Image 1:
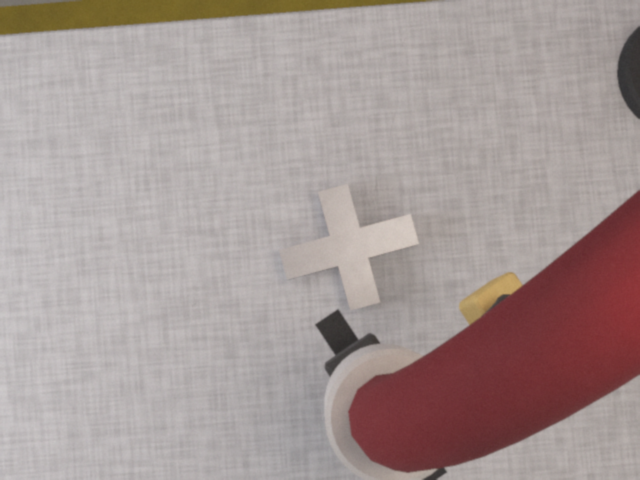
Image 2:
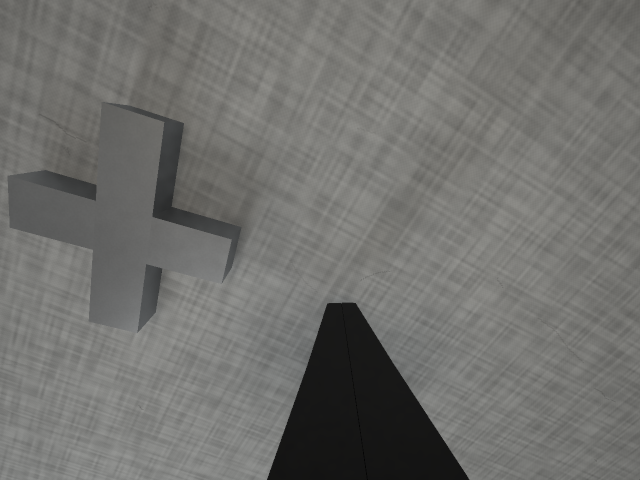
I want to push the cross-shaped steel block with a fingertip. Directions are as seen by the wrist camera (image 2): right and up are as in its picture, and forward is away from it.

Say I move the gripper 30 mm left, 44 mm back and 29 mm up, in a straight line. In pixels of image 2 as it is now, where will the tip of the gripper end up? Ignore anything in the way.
[258, 246]

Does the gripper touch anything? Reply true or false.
false

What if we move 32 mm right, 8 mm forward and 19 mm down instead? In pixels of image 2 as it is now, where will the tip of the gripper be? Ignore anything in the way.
[404, 341]
